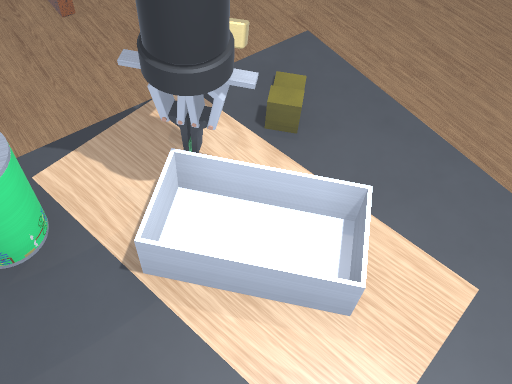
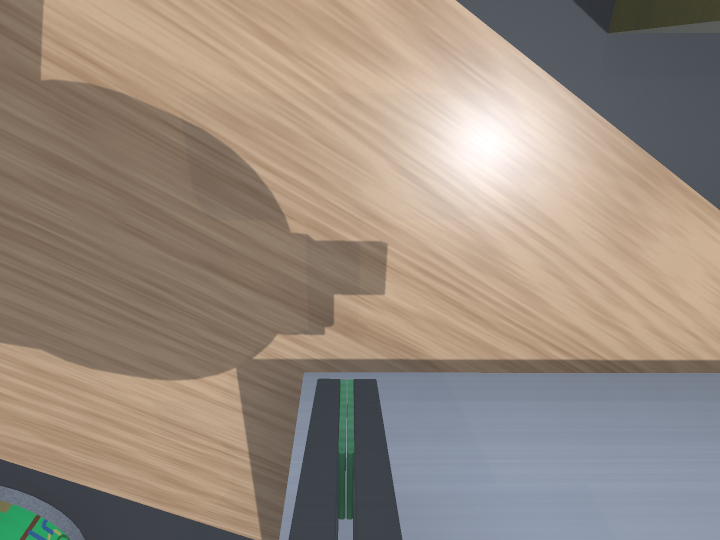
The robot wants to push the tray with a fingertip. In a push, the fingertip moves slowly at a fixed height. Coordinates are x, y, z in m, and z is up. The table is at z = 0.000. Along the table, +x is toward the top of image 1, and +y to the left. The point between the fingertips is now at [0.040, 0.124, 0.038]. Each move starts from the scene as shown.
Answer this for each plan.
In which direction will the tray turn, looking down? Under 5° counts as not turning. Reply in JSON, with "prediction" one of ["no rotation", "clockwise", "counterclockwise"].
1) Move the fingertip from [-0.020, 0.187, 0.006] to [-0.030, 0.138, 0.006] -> {"prediction": "no rotation"}
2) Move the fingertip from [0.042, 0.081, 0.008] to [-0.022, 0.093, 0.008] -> {"prediction": "counterclockwise"}
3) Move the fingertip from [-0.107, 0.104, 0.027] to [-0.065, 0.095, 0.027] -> {"prediction": "clockwise"}
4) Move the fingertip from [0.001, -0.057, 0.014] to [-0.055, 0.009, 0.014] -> {"prediction": "clockwise"}
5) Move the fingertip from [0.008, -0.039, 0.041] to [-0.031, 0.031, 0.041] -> {"prediction": "clockwise"}
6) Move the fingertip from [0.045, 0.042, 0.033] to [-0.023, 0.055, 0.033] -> {"prediction": "no rotation"}
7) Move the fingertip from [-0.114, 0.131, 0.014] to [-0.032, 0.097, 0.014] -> {"prediction": "clockwise"}
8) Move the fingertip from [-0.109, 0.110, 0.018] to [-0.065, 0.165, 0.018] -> {"prediction": "clockwise"}
